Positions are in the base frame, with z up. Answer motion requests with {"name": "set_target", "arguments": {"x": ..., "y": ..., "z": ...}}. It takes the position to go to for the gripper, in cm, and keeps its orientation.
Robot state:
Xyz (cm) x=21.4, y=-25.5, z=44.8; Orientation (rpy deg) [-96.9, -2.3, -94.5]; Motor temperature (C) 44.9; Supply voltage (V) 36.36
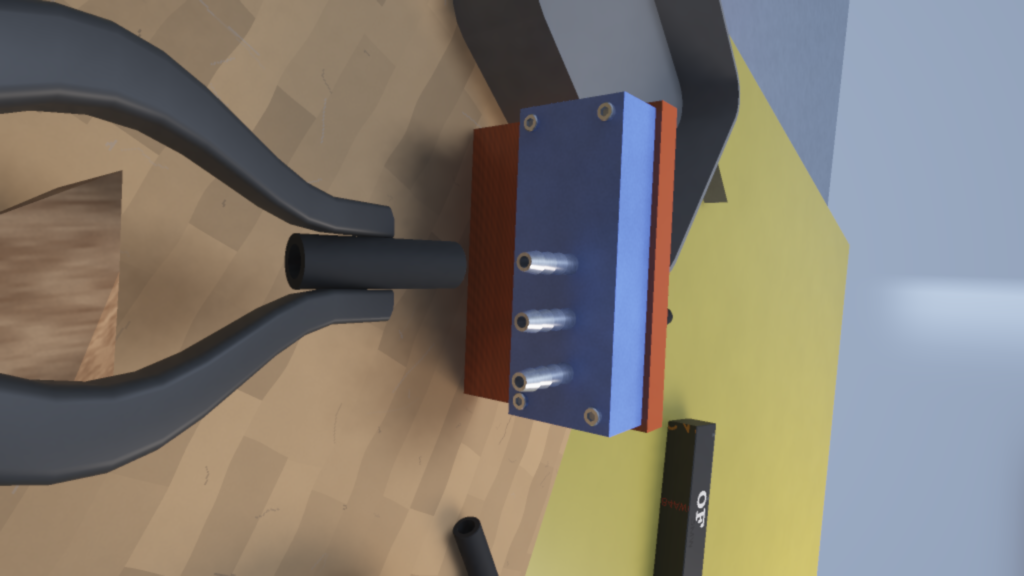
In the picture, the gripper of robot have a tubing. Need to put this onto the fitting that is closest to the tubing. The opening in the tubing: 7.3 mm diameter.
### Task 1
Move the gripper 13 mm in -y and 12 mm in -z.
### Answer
{"name": "set_target", "arguments": {"x": 21.4, "y": -26.8, "z": 43.6}}
